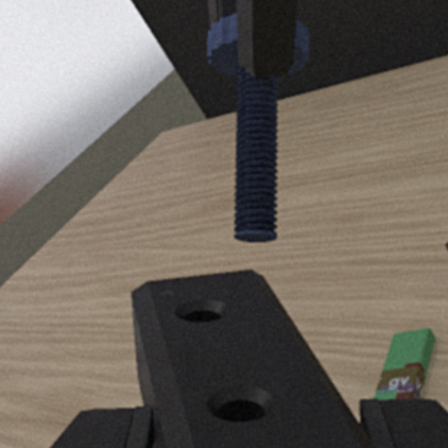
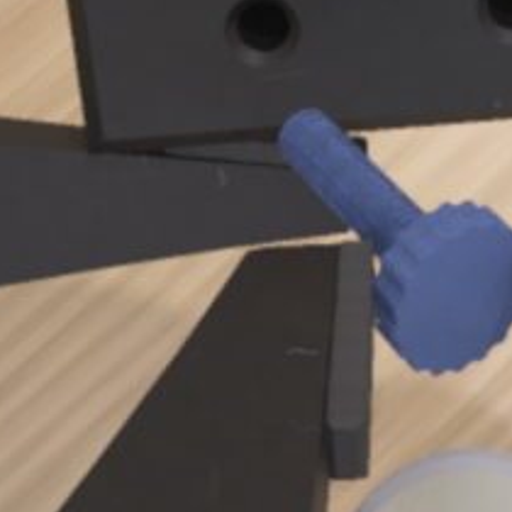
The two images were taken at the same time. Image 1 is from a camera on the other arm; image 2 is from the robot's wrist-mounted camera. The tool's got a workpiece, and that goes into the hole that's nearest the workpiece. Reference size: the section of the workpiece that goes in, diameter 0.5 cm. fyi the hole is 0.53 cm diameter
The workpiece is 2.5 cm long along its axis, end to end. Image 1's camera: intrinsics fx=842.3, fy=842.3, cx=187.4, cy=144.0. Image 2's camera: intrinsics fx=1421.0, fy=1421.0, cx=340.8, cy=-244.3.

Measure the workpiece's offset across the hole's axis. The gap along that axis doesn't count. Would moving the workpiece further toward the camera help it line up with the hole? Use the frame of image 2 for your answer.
Yes
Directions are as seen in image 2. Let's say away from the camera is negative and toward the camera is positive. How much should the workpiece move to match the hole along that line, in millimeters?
+1.8 mm
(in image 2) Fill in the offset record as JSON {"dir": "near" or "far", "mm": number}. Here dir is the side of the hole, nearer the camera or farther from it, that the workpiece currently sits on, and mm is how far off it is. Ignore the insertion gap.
{"dir": "far", "mm": 1.8}
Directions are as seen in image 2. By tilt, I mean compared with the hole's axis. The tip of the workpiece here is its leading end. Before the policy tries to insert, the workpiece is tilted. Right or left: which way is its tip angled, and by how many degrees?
Left, 32 degrees
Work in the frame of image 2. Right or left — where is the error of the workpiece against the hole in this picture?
Right
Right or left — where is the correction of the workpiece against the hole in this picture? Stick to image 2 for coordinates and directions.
Left
